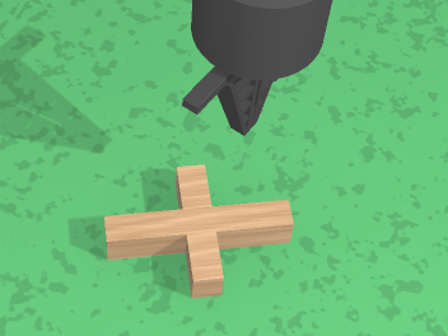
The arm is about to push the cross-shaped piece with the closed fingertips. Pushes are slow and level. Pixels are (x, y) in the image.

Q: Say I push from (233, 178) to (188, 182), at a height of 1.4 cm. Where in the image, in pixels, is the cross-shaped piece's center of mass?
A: (198, 229)

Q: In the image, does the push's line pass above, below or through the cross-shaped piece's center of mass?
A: Above it

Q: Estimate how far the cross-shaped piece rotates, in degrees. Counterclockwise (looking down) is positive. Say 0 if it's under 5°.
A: 21
